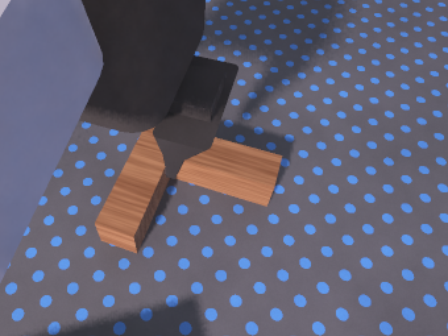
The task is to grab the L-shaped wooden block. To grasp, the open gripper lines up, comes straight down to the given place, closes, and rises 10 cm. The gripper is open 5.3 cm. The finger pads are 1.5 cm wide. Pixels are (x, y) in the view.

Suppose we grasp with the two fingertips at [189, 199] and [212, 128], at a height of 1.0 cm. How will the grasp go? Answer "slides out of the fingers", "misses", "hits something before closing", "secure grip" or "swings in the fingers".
secure grip
